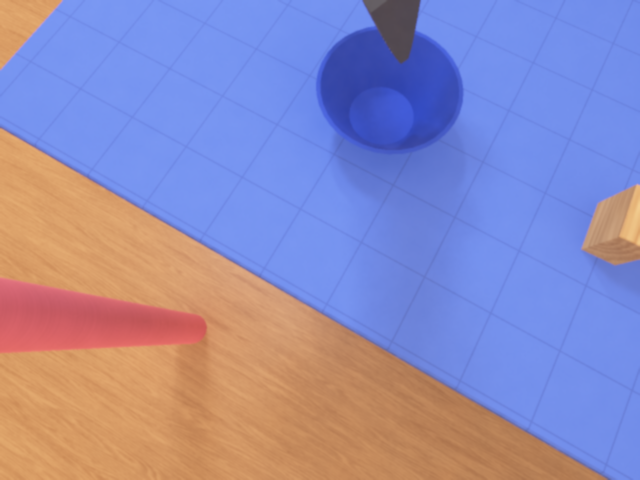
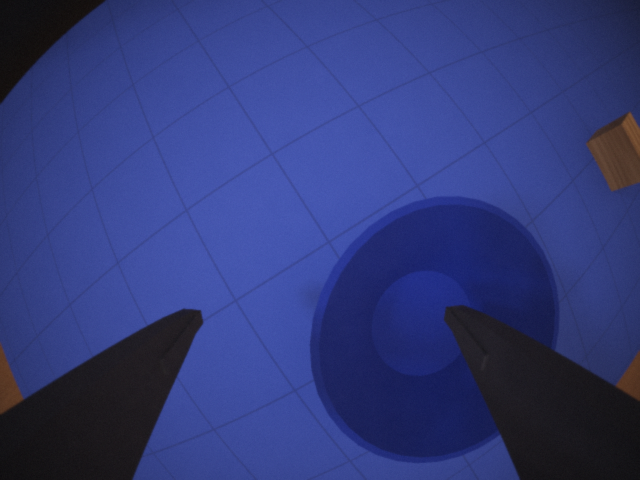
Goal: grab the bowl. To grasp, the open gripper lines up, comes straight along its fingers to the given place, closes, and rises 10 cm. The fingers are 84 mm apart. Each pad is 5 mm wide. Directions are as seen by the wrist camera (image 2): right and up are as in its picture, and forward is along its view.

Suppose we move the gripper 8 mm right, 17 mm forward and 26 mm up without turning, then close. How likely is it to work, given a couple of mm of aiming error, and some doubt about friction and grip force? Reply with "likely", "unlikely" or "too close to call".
unlikely
